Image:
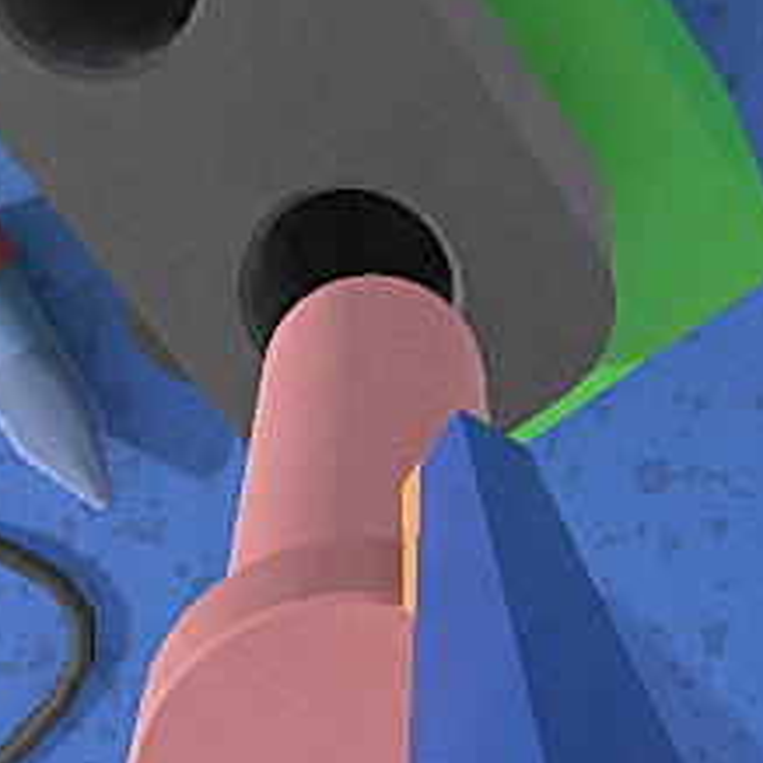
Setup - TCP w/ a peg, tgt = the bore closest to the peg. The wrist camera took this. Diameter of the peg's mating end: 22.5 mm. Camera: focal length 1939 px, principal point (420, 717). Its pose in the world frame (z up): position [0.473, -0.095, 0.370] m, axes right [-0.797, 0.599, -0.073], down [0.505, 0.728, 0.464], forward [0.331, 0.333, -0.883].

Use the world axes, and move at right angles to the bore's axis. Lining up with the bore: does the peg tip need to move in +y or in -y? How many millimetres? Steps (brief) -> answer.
Move right ≈ -5.3 mm, along [-0.56, 0.83, 0.00]
Move away from the camera ≈ -1.6 mm, along [0.83, 0.56, 0.00]
y: -5.3 × 0.83 + -1.6 × 0.56 = -5.3 mm
Final answer: -y, 5.3 mm
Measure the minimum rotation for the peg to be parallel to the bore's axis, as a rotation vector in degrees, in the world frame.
[4, 3, 0]
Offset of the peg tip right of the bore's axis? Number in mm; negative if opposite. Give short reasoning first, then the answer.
Tip at (373, 383), bore at (350, 295)
Gap along the axis ≈ 20.6 mm
Pushed straight in, it lands at (390, 325)
Its miss has a component of 48.1 px right
Scale that way ≈ 9.06 px/mm
Offset = 48.1 / 9.06 = 5.3 mm
Final answer: +5.3
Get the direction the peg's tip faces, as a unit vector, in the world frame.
[0.05, -0.07, -1.00]
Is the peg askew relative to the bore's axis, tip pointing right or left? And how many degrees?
left, 5 degrees
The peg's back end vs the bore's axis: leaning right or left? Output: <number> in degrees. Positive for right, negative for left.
+5
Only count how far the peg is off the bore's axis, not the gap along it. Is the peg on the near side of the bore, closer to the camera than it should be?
No
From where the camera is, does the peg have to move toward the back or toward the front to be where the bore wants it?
front
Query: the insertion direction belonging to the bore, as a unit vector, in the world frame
[0.00, 0.00, -1.00]
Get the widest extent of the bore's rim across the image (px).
208 px
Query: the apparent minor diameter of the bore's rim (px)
199 px
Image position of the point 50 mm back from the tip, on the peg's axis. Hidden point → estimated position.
(368, 598)
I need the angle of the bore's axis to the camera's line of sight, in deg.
17 degrees
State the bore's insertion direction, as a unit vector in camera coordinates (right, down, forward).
[0.07, -0.46, 0.88]
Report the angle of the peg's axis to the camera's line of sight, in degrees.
20 degrees
